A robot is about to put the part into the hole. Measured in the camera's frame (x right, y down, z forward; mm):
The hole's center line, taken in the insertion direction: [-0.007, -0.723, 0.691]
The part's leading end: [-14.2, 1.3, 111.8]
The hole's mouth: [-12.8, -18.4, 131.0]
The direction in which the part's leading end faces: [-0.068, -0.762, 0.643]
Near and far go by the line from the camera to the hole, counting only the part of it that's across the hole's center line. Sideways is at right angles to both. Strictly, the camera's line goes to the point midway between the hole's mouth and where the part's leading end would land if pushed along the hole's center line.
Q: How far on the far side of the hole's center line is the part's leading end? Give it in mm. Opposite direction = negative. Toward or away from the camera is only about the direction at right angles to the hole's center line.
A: 0.0
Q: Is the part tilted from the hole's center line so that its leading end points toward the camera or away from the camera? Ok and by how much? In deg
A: Toward, 3°
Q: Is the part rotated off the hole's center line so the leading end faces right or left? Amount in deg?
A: Left, 4°
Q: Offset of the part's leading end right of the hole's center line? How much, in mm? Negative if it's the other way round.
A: -1.6
